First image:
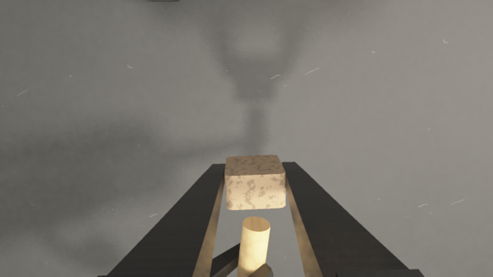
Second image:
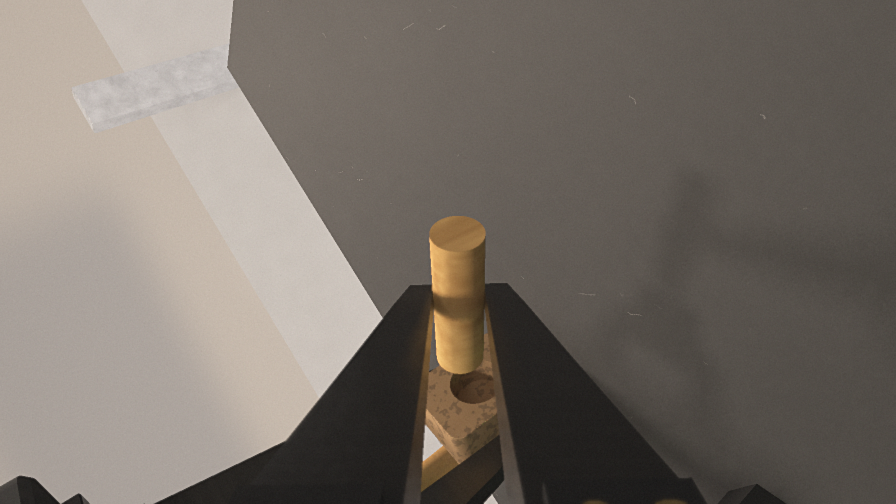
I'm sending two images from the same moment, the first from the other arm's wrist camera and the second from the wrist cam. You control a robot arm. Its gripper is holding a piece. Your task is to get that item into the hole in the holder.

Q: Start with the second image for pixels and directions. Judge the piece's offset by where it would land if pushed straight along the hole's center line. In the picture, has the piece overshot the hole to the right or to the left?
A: It has overshot to the left.
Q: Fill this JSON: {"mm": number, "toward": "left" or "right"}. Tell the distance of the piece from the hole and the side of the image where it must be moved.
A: {"mm": 2.5, "toward": "right"}
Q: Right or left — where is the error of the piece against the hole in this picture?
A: Left
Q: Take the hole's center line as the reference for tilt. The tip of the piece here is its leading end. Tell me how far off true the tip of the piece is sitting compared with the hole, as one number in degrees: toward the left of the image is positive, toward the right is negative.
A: 10°
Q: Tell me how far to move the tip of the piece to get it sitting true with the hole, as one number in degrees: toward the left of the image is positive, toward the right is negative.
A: -10°
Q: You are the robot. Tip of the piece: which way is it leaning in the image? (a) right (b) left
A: b
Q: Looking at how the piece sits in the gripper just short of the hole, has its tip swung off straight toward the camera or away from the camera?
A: Its tip has swung 4° away from the camera.
